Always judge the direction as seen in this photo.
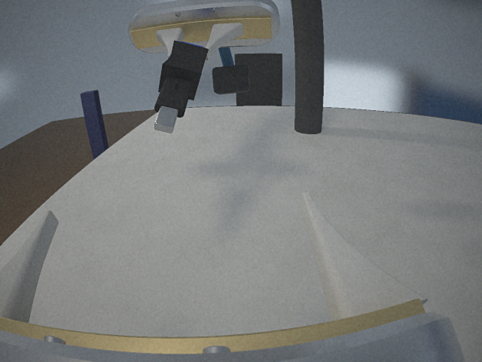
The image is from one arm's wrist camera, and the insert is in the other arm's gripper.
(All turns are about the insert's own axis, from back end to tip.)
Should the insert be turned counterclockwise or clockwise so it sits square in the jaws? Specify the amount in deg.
Counterclockwise, 23.1°
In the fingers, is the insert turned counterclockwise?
No
